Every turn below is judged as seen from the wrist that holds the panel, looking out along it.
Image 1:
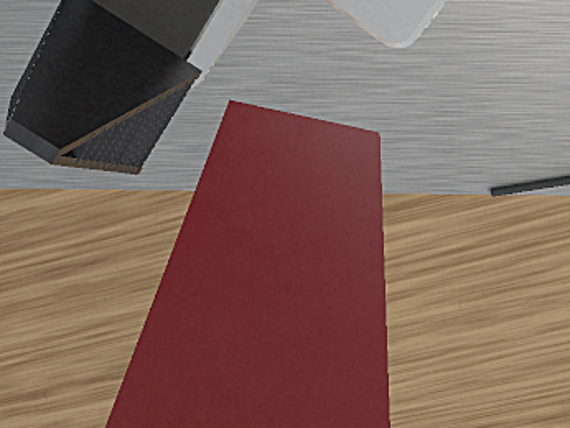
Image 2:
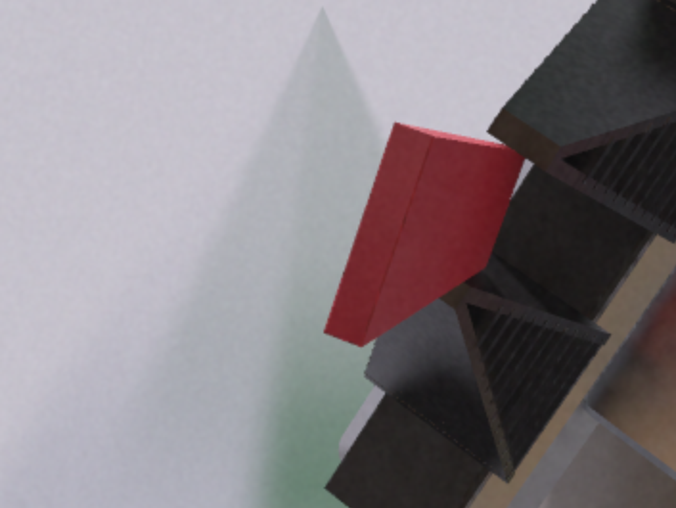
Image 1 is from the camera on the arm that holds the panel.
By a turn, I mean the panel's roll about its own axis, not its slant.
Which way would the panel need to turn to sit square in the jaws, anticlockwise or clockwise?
Anticlockwise
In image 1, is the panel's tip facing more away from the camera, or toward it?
Away
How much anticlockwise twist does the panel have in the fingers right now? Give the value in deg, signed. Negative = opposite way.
-13.0
